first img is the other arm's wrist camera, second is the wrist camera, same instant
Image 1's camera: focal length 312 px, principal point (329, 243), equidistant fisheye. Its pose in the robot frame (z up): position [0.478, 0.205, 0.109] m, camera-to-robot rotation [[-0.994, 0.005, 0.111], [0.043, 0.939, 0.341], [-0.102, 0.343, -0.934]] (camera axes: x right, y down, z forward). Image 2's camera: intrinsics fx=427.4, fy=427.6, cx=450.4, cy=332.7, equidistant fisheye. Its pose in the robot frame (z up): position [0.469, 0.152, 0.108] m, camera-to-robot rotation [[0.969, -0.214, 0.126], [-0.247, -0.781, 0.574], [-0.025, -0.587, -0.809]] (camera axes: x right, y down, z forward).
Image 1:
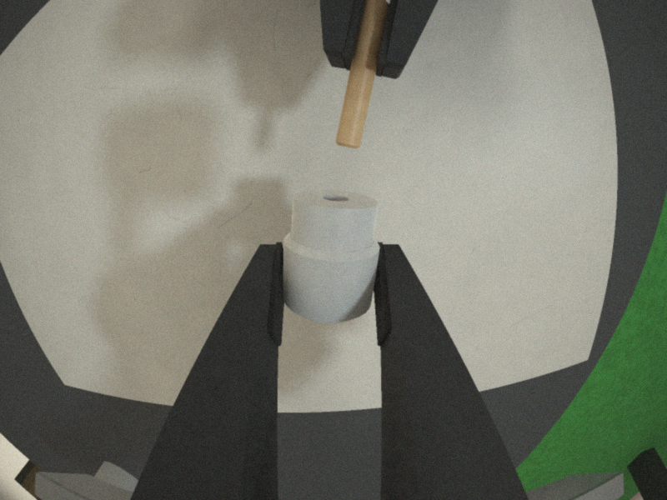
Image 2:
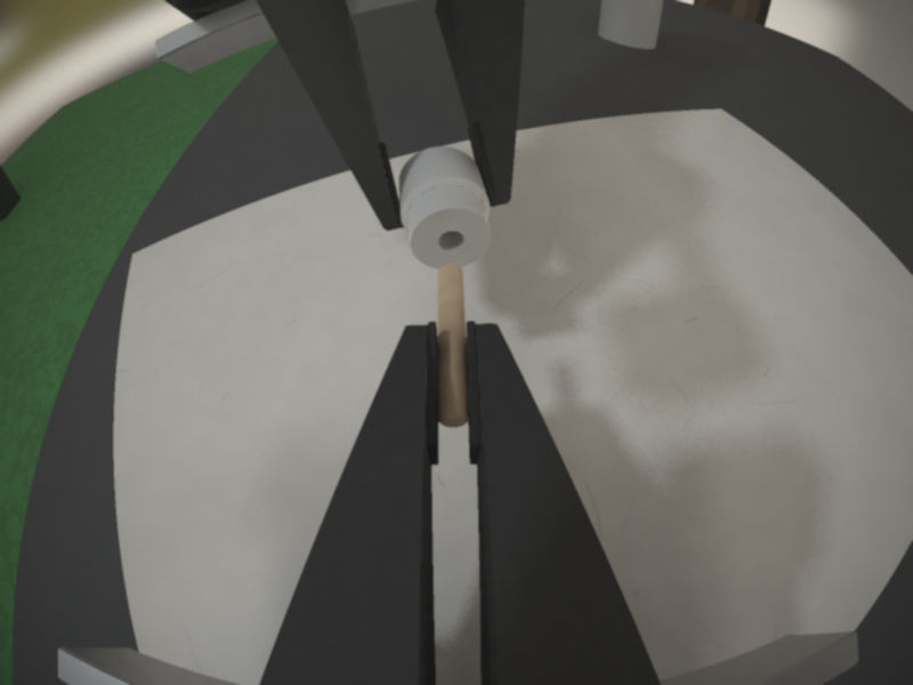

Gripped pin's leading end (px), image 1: (347, 146)
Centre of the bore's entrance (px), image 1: (335, 198)
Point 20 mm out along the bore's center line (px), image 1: (343, 98)
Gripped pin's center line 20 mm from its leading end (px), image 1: (367, 47)
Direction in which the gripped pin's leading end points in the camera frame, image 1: [-0.19, 0.92, 0.33]
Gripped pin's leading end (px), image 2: (450, 270)
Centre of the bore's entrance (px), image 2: (451, 240)
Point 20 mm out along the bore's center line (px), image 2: (465, 314)
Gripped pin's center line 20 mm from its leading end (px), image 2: (452, 362)
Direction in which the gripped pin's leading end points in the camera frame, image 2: [-0.02, -0.83, 0.56]
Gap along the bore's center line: 11 mm
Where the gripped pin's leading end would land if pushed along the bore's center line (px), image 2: (443, 234)
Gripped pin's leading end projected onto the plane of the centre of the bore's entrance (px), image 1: (342, 200)
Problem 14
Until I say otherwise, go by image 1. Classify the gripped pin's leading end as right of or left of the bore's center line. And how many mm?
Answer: 1 mm right
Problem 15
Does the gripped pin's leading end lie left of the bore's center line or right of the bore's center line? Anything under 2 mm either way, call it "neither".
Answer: neither
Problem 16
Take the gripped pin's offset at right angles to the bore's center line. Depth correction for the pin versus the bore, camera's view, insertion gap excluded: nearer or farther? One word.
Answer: farther
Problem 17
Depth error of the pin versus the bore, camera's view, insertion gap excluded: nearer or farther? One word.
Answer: nearer
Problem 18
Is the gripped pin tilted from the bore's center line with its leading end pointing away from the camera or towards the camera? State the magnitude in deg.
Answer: 1.2° towards
